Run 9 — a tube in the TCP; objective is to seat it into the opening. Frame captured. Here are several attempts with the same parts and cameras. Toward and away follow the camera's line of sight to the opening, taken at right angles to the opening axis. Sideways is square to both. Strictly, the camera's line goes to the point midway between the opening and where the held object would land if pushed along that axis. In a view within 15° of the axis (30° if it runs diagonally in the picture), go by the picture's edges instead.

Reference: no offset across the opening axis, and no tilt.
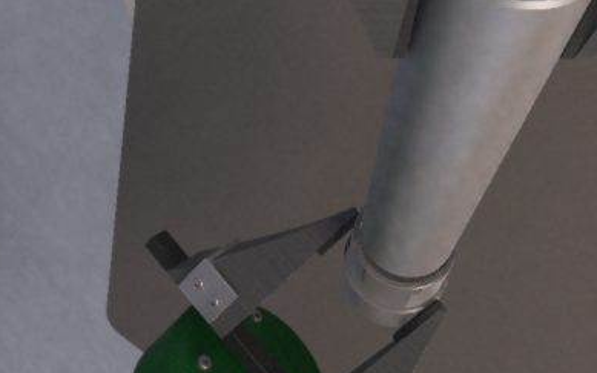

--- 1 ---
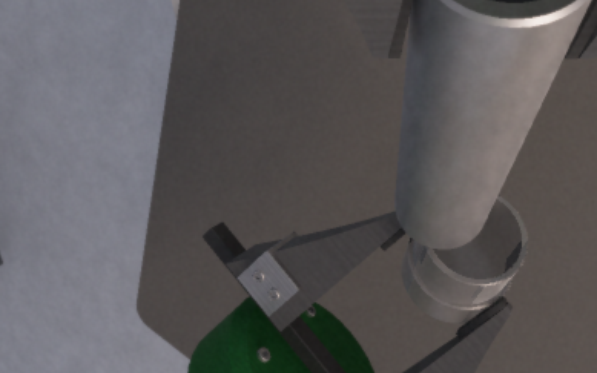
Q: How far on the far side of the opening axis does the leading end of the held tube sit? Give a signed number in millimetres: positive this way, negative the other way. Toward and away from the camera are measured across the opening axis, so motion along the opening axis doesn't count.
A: 1.1
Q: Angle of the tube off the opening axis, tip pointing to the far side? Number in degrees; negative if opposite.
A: 7
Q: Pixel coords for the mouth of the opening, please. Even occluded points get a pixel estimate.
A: (475, 233)
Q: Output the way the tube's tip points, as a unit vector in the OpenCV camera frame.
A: [0.09, 0.43, 0.90]

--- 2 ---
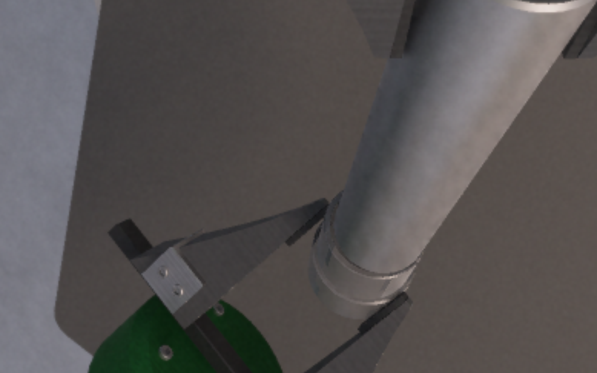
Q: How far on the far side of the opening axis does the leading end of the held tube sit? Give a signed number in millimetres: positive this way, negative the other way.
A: -1.6
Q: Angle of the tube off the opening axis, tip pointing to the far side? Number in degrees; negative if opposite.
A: 2
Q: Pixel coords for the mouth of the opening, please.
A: (375, 228)
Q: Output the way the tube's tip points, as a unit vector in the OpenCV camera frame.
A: [-0.08, 0.50, 0.86]

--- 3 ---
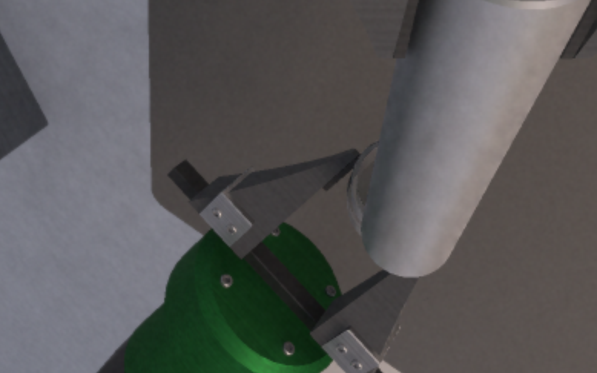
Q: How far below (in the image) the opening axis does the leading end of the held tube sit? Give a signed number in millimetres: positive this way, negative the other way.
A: 17.5
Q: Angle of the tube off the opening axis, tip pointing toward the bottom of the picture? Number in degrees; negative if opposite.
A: 13
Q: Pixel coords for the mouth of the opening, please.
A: (400, 182)
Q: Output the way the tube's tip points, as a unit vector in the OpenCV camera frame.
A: [-0.01, 0.52, 0.86]
